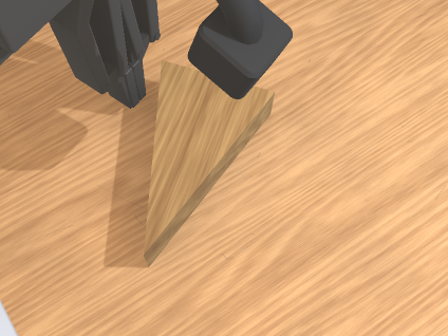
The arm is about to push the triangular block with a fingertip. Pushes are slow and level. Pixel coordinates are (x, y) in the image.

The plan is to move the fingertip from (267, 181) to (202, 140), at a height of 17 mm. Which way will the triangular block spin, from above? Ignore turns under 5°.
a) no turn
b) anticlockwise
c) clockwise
a
